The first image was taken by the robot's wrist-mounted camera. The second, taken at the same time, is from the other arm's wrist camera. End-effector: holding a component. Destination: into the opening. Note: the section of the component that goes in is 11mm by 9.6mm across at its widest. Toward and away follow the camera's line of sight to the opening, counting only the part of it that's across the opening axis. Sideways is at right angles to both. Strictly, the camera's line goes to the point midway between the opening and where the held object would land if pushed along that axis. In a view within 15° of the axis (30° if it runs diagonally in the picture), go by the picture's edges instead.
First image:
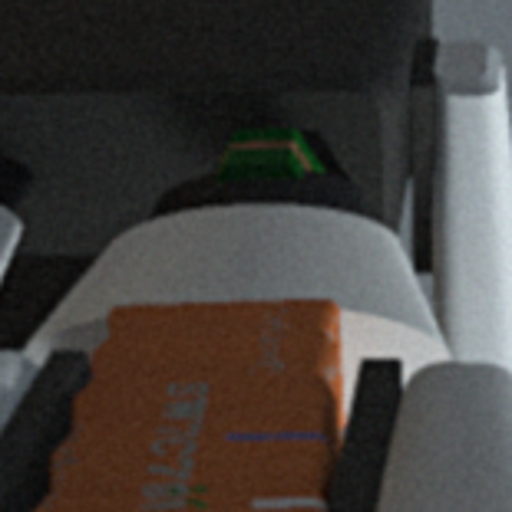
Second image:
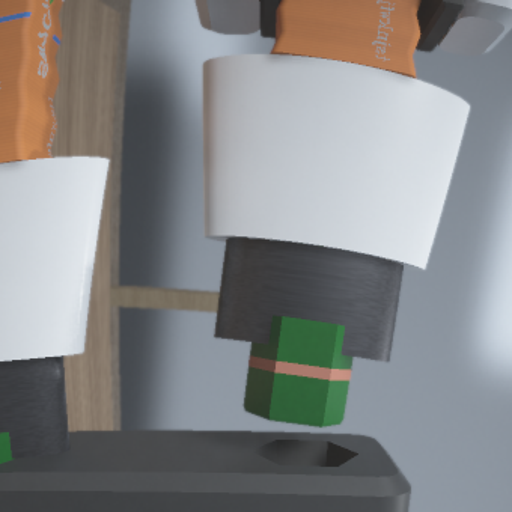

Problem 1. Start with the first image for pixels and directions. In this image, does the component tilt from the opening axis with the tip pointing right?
no

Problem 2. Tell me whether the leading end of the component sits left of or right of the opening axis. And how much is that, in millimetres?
left, 2.0 mm

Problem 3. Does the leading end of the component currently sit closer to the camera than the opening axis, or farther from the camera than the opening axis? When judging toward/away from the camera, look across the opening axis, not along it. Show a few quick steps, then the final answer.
The first image: tip at (268, 175), opening at (289, 178)
The second image: tip at (293, 417), opening at (305, 452)
Let g be the gap along the axis, d the offset away from the first image's camera, and s the offset to the right in the first image
s ≈ -2.0 mm
In the first image it looks 0.5 mm out along the axis: 0.43 g + 0.9 d + 0.02 s = 0.5
In the second image it looks 3.7 mm out along the axis: 0.96 g - 0.25 d - 0.09 s = 3.7
Solving: g = 3.4 mm, d = -1.0 mm
=> closer

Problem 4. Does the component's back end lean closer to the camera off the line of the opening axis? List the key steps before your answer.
Tip at (268, 175)
50 mm back along its center line: (210, 457)
If it were straight, that would be at (130, 506)
The difference has a component of 70.3 px closer to the camera
At about 12.76 px/mm, that's 70.3 / 12.76 = 5.5 mm
Its back end leans asin(5.5 / 50) = 6° that way, so its tip points farther from the camera
=> yes
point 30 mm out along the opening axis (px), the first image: (227, 335)
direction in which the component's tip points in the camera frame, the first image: [-0.10, -0.46, 0.88]
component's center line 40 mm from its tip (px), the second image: (339, 73)
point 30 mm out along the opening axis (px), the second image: (314, 170)
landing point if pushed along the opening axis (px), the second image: (291, 447)
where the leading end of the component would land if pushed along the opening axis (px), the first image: (274, 161)
